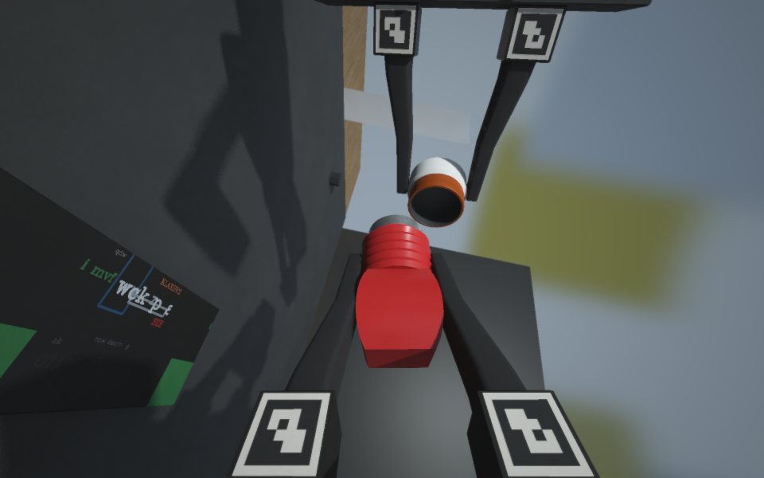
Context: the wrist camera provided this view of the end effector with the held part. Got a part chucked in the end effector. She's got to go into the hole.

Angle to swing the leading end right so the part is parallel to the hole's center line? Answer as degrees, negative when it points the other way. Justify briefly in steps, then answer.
Leading end at [395, 231]
50 mm back along its center line: [398, 338]
If it were straight, that would be at [373, 331]
The difference has a component of 25.1 px right
At about 2.81 px/mm, that's 25.1 / 2.81 = 8.9 mm
Its tail end leans asin(8.9 / 50) = 10° that way, so its leading end points left
So: +10
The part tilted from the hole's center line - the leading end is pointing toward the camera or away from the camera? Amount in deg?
toward, 5°
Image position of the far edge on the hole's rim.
[431, 225]
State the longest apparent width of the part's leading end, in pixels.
50 px
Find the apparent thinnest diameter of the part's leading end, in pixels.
31 px
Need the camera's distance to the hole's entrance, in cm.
14.6 cm
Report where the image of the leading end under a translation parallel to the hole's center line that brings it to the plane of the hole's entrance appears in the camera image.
[400, 205]
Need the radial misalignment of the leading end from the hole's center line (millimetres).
17.7 mm
